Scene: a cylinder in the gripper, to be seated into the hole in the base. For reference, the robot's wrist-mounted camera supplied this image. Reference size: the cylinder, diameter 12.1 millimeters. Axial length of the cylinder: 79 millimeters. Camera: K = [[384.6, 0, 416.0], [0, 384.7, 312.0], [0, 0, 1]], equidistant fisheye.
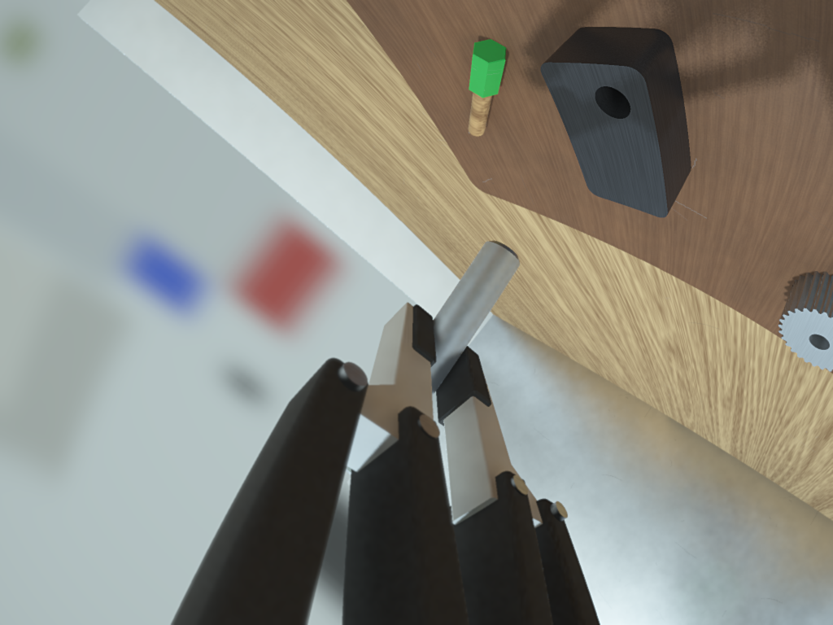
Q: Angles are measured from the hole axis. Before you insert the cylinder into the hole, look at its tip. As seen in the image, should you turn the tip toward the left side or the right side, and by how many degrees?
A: The right side, 5 degrees

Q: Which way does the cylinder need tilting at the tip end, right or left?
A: Right

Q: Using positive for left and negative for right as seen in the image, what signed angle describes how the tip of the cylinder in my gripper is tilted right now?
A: 5°

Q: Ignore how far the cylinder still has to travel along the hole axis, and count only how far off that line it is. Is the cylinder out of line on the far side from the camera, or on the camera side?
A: On the camera side, 3.1 mm.

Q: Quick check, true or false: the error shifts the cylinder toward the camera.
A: True

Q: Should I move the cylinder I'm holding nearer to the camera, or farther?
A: I should move it farther.

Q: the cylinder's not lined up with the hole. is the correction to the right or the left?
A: to the left
